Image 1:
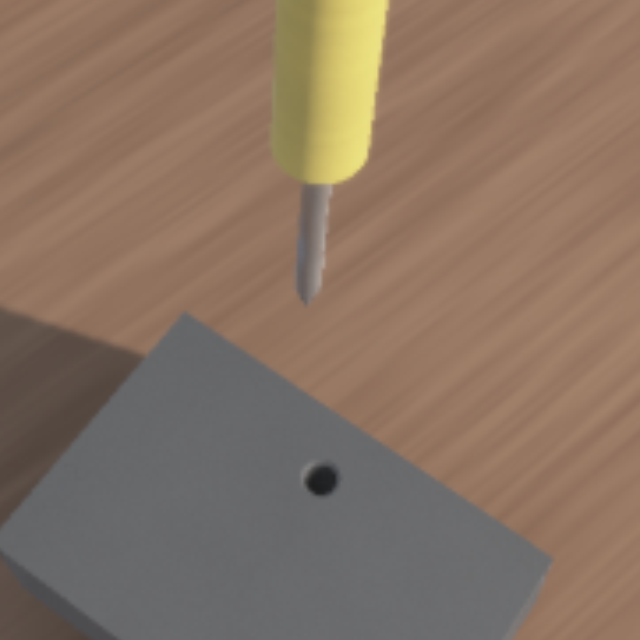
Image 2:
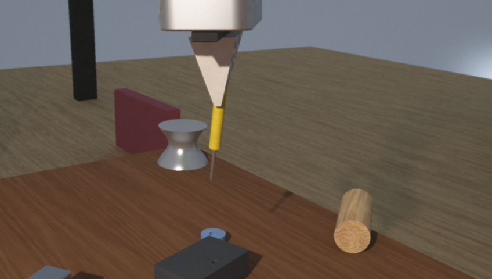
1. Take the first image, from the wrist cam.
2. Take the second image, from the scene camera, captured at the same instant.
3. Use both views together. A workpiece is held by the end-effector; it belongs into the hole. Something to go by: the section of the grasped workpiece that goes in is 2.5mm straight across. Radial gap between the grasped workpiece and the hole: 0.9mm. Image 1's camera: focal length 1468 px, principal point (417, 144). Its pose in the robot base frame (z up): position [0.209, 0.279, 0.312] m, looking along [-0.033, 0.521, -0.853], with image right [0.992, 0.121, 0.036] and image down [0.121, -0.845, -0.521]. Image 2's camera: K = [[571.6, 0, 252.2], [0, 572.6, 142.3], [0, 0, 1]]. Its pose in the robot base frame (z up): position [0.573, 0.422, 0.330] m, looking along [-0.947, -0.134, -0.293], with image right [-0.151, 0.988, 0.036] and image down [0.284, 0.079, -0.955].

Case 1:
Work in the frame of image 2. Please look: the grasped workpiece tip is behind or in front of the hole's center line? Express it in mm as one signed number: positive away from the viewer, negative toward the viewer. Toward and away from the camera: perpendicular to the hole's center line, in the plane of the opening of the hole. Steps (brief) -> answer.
Image 2: bottom at (211, 181), hole at (215, 261)
Image 1: bottom at (306, 304), hole at (320, 478)
Let g be the gap along the axis, d the offset away from image 2's camera, and s the offset to the right in image 2
s ≈ -4.1 mm
In image 2 it looks 56.3 mm out along the axis: 0.88 g + 0.48 d = 56.3
In image 1 it looks -0.3 mm across the axis (right is positive): -1.0 d + 0.01 s = -0.3
Solving: g = 63.8 mm, d = 0.3 mm
Answer: +0.3
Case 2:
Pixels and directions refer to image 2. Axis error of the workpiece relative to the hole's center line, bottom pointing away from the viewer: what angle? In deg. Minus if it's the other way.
+4
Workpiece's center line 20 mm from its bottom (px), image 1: (315, 188)
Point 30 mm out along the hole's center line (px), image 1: (315, 396)
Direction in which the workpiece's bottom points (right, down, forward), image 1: [-0.10, 0.59, 0.80]
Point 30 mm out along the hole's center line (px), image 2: (215, 225)
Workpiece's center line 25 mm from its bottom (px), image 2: (214, 149)
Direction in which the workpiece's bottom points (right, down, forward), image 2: [-0.12, 0.93, 0.36]
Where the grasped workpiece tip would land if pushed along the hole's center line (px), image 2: (209, 261)
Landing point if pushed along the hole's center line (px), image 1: (319, 508)
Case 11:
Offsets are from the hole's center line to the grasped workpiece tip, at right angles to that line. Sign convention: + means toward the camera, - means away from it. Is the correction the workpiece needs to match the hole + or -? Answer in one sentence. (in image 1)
The correction is -.
